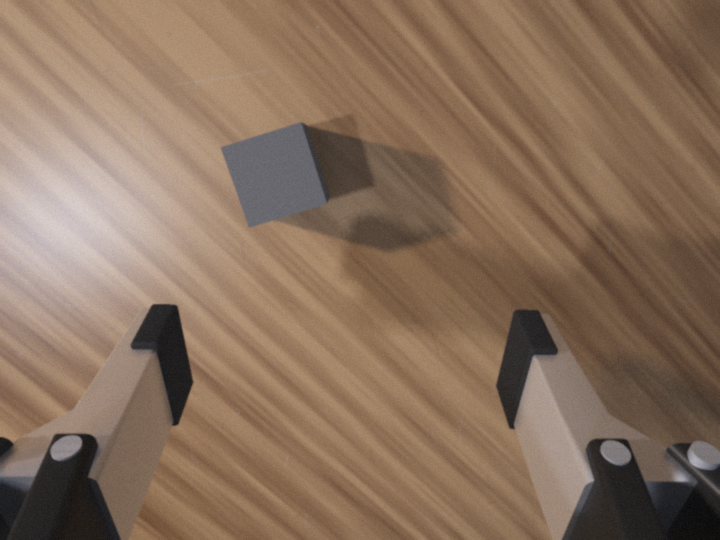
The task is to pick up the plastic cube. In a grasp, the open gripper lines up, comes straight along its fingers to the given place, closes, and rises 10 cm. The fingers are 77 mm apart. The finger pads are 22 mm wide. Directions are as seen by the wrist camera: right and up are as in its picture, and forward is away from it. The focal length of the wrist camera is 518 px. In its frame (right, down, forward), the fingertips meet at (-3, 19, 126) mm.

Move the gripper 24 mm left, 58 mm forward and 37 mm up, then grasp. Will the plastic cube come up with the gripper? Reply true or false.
true

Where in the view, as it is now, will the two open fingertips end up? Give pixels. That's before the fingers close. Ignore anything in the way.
(174, 217) and (391, 221)

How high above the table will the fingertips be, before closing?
9 mm

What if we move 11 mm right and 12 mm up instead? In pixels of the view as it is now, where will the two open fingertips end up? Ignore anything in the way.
(231, 294) and (548, 299)

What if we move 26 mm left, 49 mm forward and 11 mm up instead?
(158, 289) and (388, 293)

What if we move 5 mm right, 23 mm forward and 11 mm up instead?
(231, 293) and (498, 298)

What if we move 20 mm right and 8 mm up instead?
(270, 312) and (586, 317)

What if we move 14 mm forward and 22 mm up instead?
(204, 254) and (489, 259)

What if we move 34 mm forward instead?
(223, 329) and (473, 332)

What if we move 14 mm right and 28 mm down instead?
(245, 461) and (561, 463)
